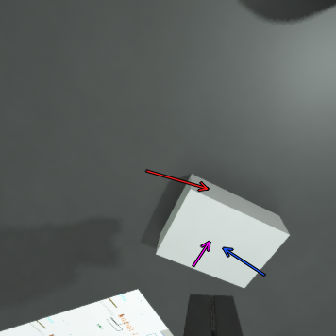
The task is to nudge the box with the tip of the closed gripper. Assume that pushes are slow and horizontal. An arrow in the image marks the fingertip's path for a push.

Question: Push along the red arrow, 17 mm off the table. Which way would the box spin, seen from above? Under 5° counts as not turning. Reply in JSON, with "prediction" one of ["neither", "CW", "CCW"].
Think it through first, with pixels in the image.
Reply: The push goes from [146, 170] to [207, 188].
In the image, it goes mostly right.
The center of mass is at [219, 234].
The push's line passes above the center of mass.
Pushing right, above the center of mass, turns it clockwise.
Answer: {"prediction": "CW"}
